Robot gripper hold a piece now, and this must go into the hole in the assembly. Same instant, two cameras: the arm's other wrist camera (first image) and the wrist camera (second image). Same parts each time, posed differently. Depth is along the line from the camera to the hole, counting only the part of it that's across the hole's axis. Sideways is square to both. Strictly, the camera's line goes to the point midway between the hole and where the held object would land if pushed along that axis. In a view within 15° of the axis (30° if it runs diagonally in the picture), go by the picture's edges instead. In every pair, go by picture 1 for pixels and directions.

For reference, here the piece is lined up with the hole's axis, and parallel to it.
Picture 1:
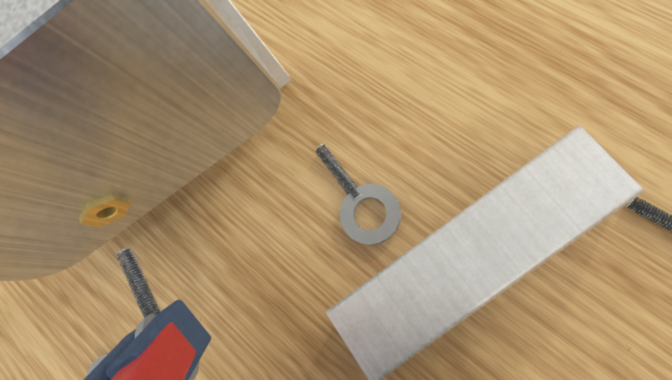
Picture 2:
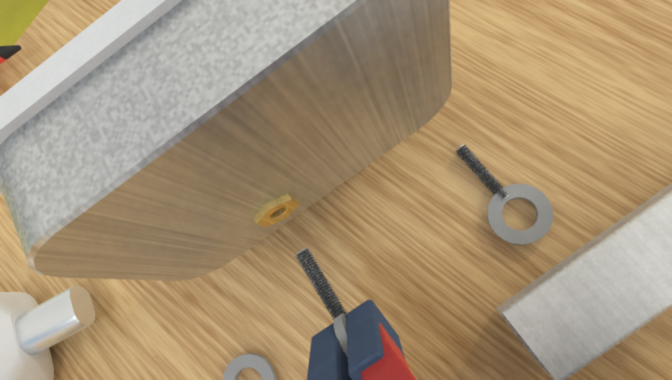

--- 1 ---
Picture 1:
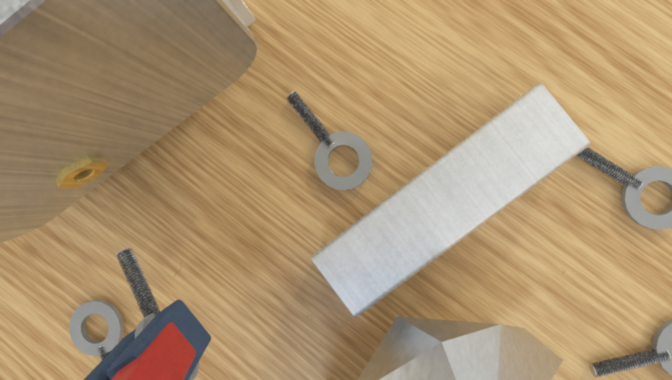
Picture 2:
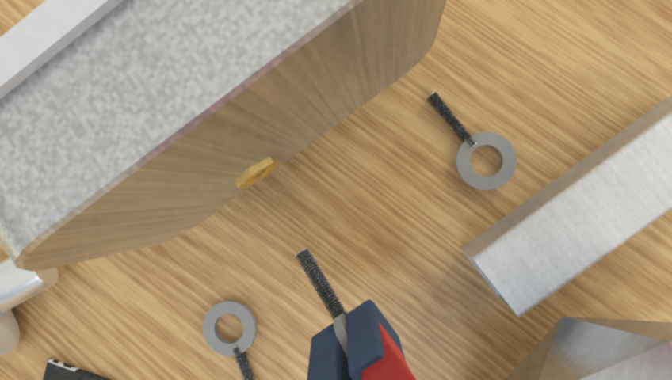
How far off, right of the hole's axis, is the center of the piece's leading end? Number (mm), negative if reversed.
-2

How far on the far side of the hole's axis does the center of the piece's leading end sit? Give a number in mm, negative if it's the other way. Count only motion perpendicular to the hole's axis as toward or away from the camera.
1

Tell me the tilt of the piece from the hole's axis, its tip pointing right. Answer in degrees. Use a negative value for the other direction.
7.3

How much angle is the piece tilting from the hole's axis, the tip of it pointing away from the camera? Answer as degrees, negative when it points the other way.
12.3
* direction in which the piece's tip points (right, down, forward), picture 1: [-0.52, -0.79, 0.31]

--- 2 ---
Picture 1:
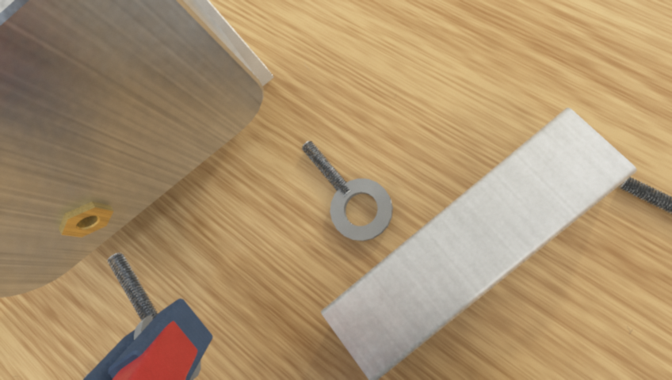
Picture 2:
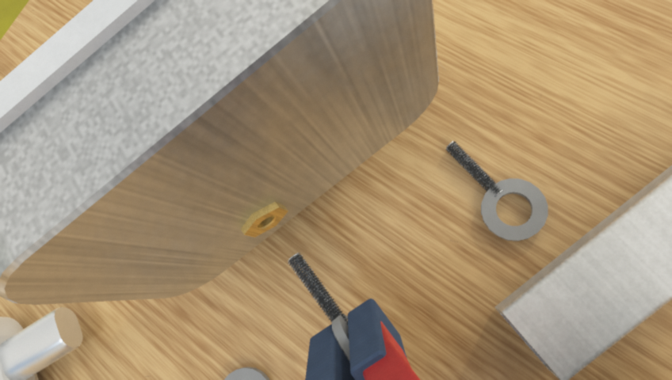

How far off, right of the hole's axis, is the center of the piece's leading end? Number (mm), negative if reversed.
2

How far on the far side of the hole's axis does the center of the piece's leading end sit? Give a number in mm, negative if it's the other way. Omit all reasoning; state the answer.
3

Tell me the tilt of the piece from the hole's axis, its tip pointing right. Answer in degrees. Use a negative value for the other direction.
-2.1

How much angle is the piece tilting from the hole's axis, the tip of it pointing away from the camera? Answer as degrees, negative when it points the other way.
-0.1
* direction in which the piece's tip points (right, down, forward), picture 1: [-0.60, -0.75, 0.28]
